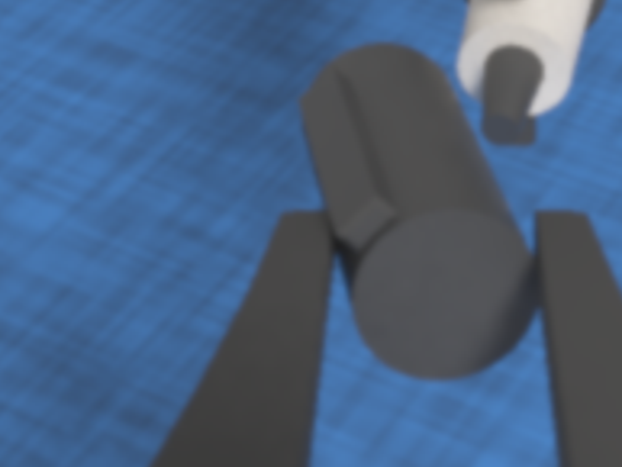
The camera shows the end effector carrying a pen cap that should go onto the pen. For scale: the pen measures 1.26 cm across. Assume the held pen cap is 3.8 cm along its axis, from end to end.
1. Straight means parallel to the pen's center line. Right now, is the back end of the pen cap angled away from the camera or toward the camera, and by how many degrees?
Toward the camera, 18 degrees

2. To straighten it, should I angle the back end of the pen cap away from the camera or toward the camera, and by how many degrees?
Away from the camera, 18 degrees

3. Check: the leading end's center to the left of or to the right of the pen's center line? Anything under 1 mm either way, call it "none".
Left

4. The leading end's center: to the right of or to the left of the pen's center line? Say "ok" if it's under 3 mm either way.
Left

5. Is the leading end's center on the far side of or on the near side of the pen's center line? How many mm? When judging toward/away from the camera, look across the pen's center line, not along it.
0.3 mm to the near side

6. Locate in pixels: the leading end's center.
(379, 115)

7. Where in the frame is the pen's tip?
(500, 130)

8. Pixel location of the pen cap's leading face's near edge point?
(391, 41)

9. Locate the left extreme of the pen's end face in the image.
(481, 125)

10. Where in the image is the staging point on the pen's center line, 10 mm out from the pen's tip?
(485, 194)

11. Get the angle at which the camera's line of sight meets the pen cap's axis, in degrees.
24

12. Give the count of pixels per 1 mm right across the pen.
10.4

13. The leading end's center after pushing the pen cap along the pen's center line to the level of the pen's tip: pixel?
(384, 96)

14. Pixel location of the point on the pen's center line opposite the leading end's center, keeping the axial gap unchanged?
(495, 149)

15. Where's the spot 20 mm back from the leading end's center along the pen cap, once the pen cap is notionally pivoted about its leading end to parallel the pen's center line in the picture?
(336, 249)
